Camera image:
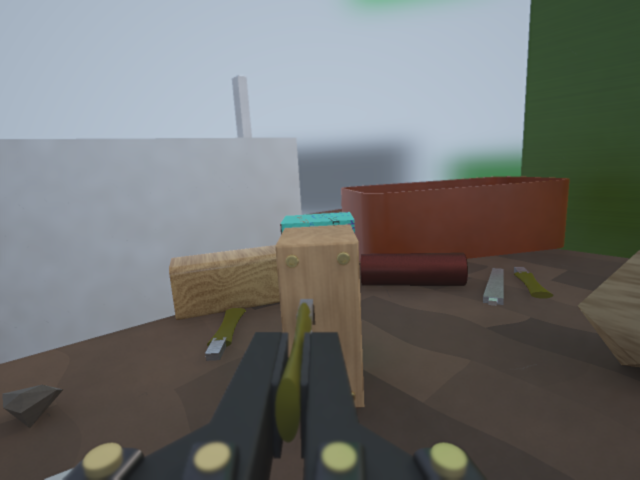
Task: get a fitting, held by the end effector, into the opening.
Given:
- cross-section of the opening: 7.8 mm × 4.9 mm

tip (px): (306, 308)
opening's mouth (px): (307, 315)
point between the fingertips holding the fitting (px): (296, 363)
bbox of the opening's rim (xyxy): [300, 304, 315, 325]
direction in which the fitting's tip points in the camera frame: [0.03, -0.15, 0.99]
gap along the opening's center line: 0.4 mm
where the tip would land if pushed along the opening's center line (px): (306, 308)
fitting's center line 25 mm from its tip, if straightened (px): (303, 342)

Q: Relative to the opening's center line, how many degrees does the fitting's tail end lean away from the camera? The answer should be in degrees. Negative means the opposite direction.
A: -3

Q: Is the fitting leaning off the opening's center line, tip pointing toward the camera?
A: no

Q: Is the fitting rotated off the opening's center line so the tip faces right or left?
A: right

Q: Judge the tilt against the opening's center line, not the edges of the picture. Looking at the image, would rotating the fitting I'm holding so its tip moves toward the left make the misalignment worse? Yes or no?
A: No

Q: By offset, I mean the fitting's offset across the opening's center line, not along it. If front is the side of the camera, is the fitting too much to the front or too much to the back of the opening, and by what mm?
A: Too much to the front, 2.6 mm.

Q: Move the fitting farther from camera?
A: Yes
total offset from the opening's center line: 2.7 mm
